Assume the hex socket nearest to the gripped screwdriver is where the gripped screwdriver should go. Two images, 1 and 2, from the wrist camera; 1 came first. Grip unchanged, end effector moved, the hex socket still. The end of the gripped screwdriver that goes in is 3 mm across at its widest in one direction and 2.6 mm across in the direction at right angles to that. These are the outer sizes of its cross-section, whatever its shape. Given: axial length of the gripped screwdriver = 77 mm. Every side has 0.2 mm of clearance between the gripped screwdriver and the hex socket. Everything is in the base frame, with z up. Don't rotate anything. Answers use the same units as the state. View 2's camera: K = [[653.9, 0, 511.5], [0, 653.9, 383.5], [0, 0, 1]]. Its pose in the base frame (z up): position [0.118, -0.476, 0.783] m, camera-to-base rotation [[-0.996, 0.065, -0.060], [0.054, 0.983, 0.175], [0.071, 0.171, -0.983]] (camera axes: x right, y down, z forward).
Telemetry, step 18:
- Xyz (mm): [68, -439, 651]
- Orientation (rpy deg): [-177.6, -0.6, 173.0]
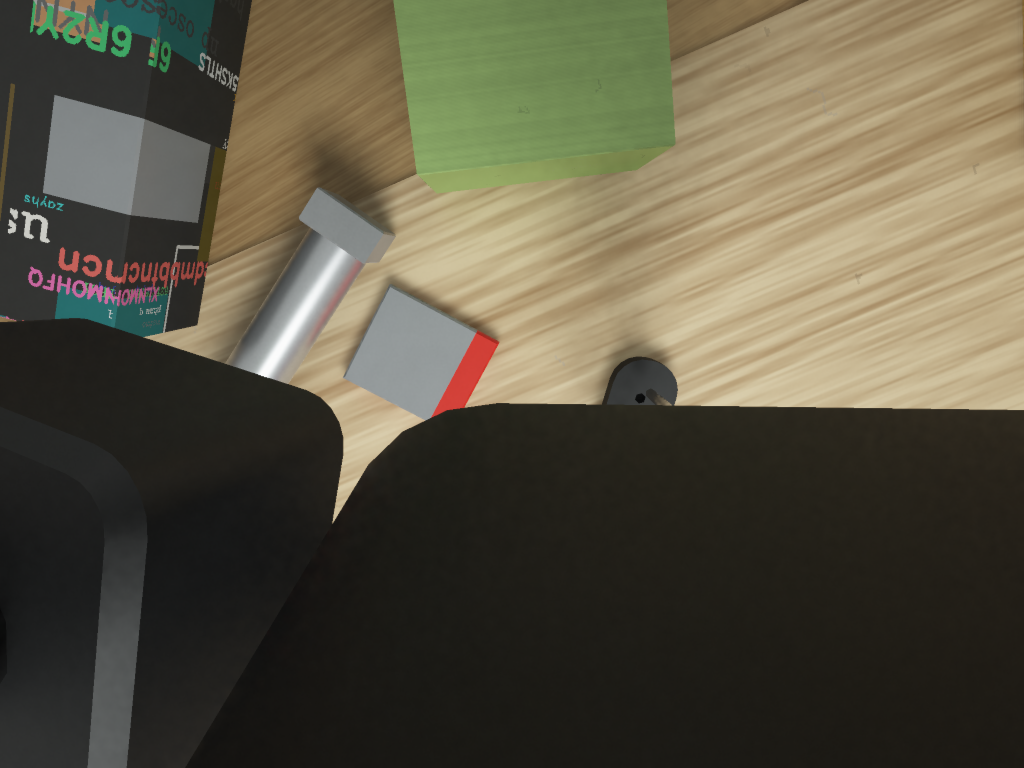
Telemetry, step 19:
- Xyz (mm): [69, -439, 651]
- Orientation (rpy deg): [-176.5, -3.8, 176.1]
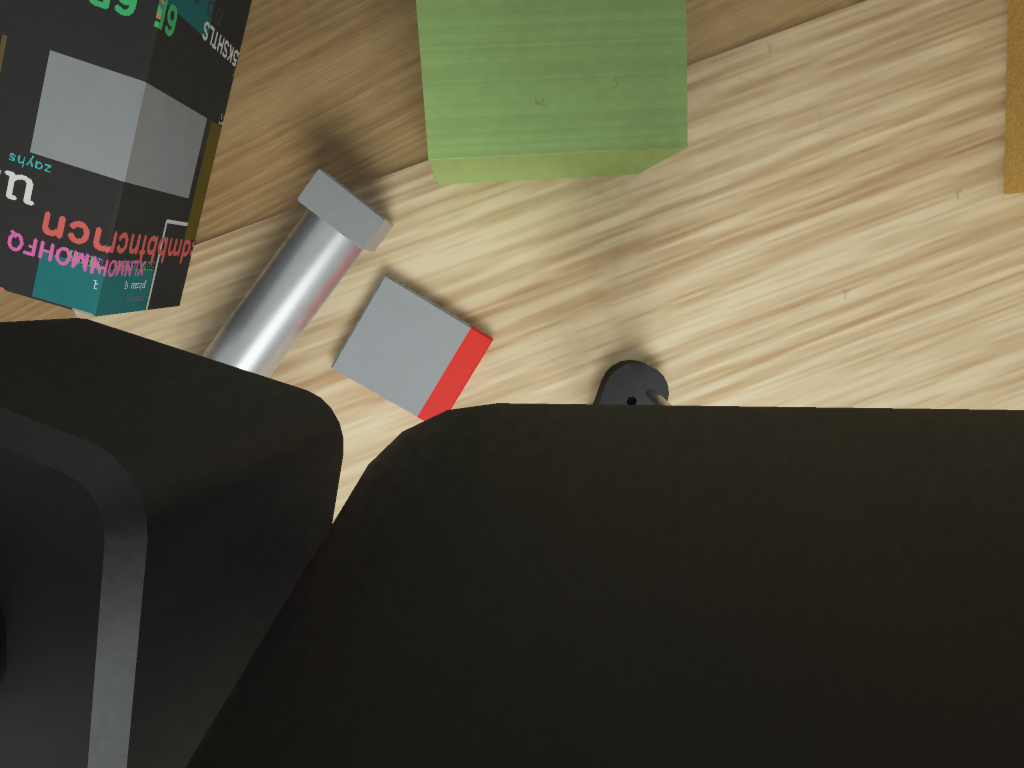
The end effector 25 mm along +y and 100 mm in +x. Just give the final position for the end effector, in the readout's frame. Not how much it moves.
[169, -414, 651]

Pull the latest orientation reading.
[-176.5, -3.8, 176.1]

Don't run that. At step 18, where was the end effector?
[68, -439, 651]
